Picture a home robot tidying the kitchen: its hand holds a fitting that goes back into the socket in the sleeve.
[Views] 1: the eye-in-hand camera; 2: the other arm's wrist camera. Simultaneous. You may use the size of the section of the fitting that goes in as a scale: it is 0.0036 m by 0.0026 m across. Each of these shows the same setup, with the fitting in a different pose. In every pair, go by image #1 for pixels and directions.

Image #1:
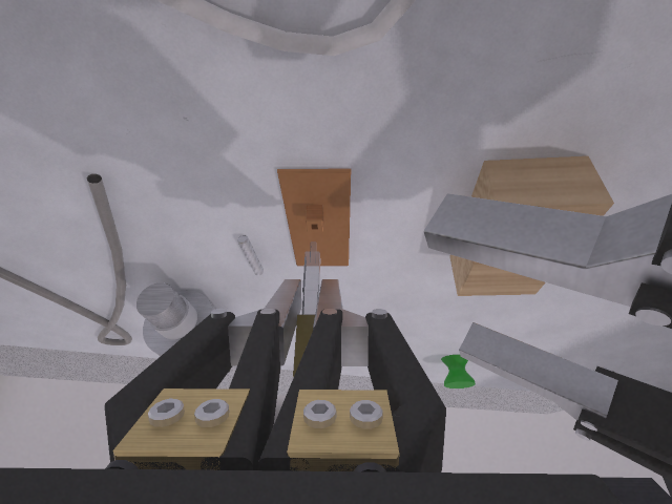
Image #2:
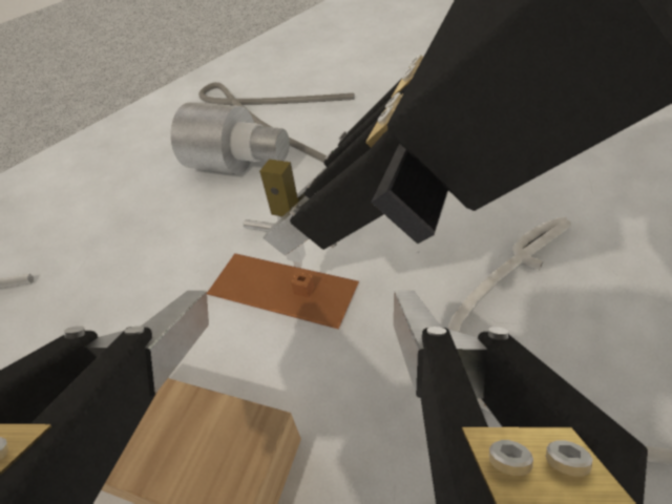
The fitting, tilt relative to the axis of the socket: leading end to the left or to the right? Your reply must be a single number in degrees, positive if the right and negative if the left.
0
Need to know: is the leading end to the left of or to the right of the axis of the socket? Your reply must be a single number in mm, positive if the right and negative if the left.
0.0
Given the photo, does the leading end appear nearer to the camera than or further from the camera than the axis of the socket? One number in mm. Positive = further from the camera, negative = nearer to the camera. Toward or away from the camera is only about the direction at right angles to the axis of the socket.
0.0
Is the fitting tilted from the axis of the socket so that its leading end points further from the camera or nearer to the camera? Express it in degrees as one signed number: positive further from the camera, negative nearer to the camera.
0
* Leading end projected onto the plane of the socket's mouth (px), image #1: (314, 226)
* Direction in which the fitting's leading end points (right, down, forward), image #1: [0.01, -0.83, 0.55]

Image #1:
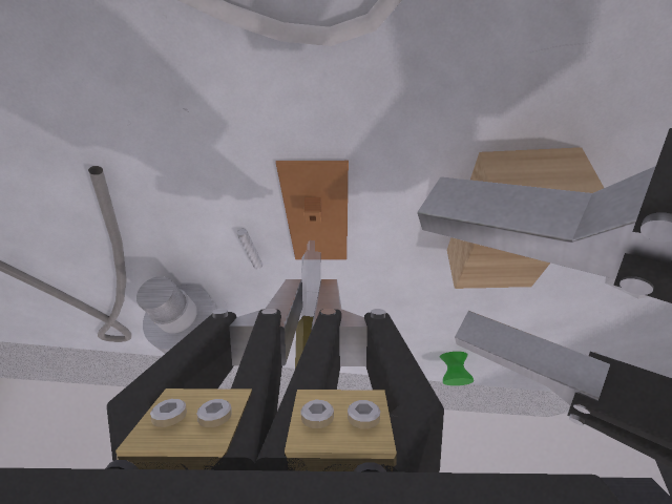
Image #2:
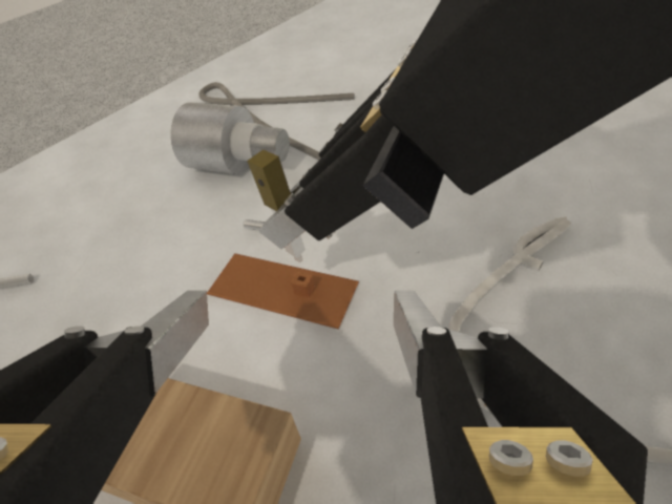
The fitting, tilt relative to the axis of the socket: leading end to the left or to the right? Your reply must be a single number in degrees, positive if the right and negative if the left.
-2
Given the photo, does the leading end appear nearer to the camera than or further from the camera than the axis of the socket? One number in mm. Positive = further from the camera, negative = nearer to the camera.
-1.2
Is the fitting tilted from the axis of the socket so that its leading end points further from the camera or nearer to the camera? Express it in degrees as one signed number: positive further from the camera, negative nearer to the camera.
-4
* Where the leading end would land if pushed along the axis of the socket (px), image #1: (312, 216)
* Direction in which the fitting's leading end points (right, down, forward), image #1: [-0.02, -0.87, 0.49]
